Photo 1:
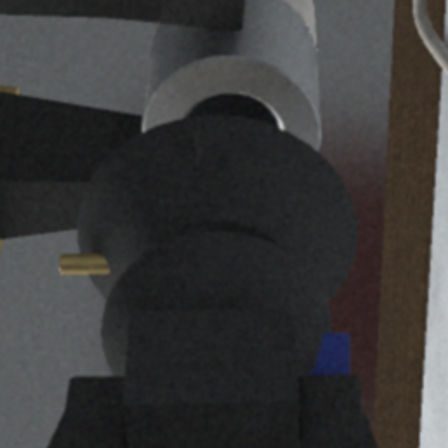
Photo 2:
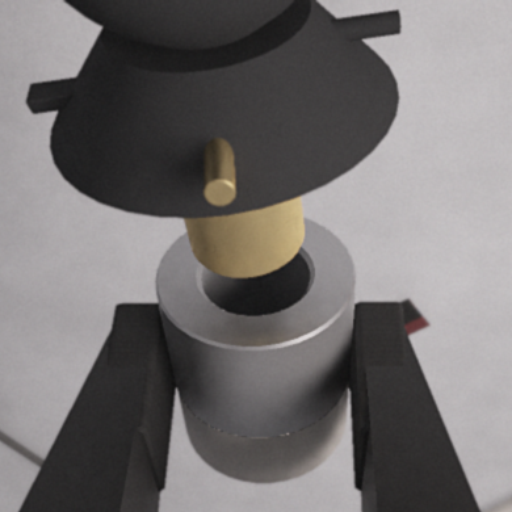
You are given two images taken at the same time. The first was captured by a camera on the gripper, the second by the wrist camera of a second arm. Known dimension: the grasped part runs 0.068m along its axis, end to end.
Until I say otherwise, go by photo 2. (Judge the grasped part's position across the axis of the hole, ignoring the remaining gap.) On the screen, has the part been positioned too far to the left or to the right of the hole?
It has been positioned too far to the left.

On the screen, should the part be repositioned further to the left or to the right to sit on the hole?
It should be repositioned further to the right.

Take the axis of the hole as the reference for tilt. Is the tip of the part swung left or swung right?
It's swung right.

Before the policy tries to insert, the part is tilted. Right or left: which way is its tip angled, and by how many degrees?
Right, 5 degrees

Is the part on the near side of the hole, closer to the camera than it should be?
Yes

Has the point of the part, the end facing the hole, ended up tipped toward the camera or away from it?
Toward the camera
